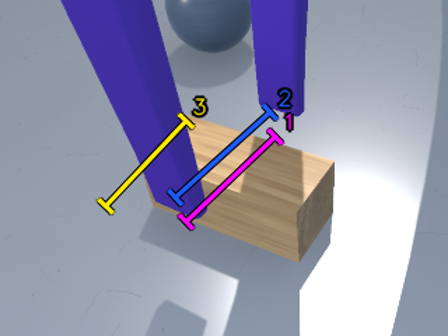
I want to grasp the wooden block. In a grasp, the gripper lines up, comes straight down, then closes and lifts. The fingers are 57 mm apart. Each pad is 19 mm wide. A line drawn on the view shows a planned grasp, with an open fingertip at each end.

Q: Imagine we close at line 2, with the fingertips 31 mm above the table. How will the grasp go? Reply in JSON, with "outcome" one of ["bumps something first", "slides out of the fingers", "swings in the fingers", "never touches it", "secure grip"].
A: {"outcome": "never touches it"}
